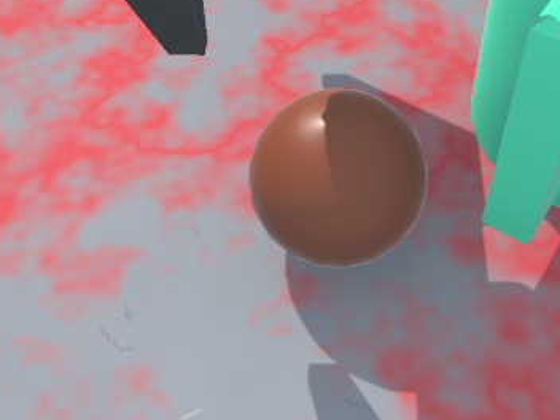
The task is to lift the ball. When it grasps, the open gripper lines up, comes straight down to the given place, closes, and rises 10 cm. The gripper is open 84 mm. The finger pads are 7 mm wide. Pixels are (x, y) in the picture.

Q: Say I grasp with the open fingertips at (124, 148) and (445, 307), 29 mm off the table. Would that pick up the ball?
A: No
